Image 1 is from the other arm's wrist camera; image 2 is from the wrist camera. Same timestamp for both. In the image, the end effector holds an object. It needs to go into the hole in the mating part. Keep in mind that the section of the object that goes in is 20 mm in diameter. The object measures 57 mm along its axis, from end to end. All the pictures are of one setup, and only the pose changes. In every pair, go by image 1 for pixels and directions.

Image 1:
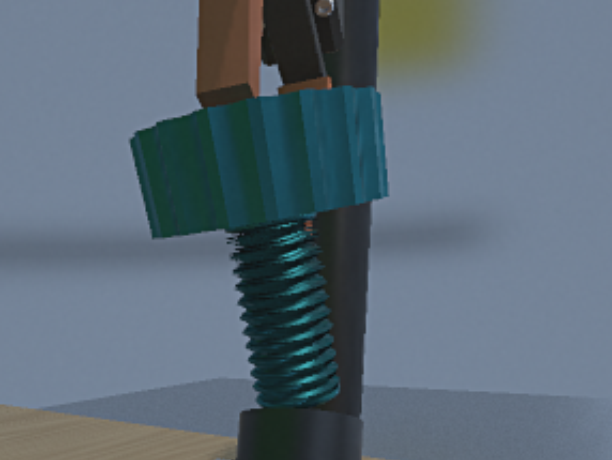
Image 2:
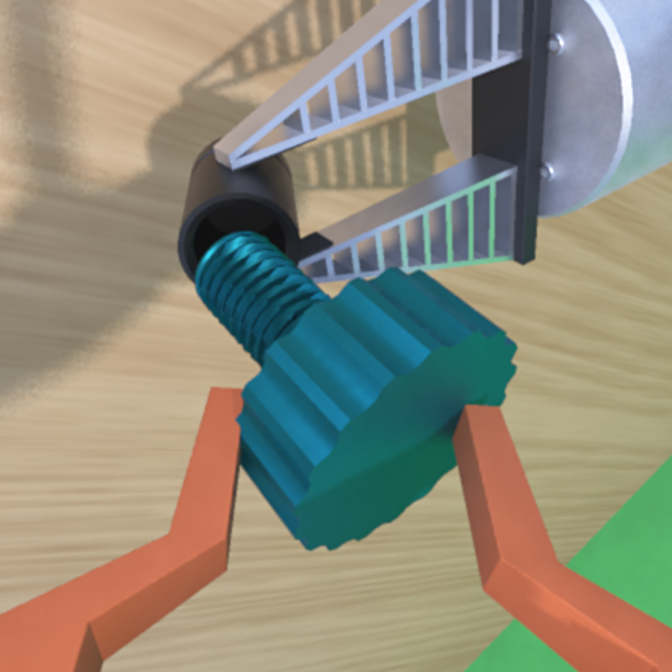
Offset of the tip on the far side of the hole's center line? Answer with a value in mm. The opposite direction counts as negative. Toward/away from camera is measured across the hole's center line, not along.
2
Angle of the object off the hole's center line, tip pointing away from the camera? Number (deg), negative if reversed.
31
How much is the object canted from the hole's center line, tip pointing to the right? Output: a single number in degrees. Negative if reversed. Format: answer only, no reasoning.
12

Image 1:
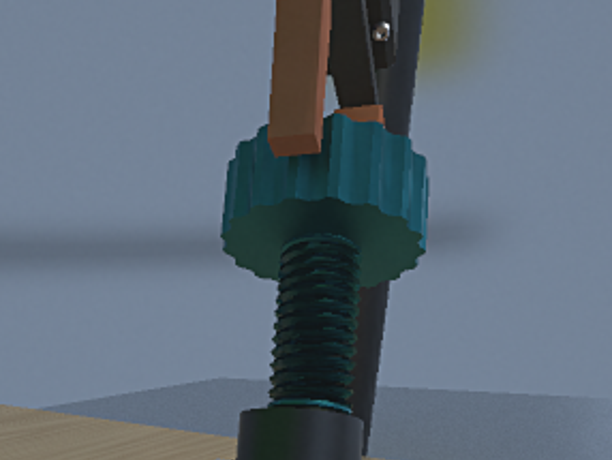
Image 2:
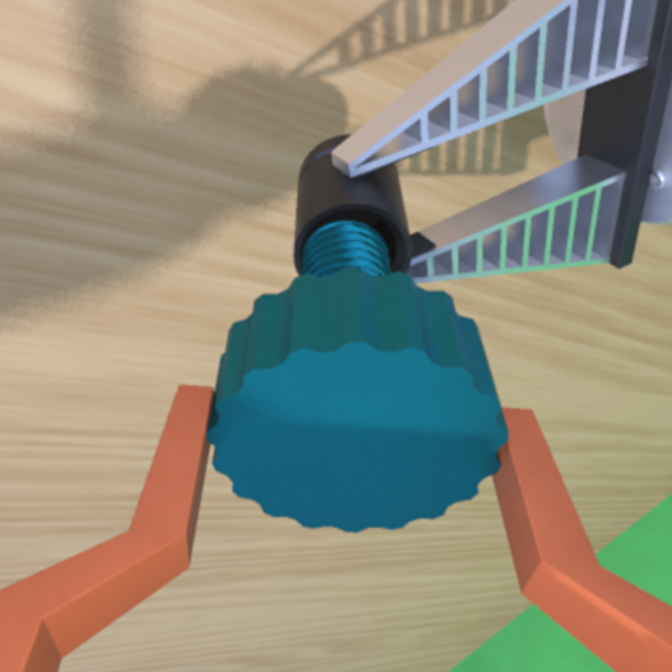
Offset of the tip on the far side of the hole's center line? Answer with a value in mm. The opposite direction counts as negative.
2
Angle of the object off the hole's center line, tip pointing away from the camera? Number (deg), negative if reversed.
0
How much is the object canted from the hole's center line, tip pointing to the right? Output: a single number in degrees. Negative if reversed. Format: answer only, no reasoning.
0

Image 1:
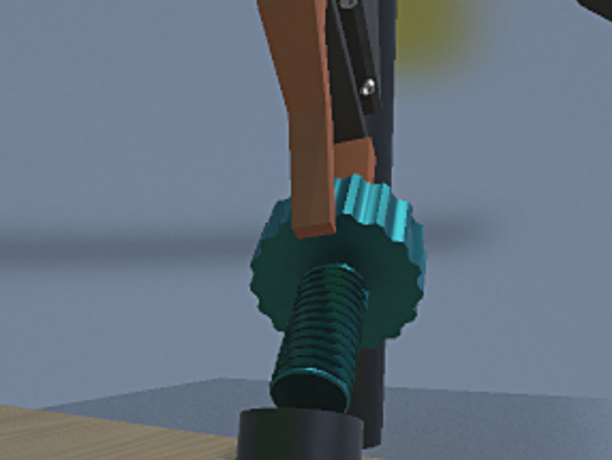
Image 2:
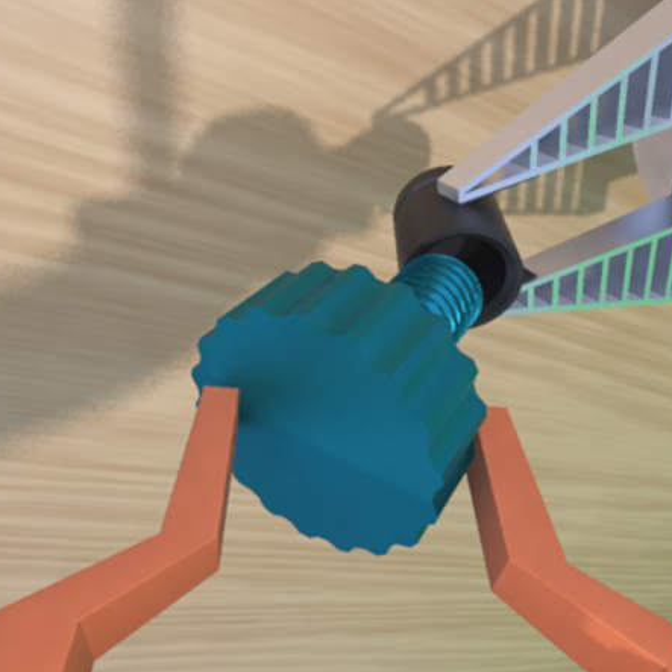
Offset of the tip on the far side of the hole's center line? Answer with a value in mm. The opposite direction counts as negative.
5
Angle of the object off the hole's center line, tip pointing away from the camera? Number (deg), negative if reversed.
-28
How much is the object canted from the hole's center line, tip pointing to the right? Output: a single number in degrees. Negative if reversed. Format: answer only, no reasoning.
-7
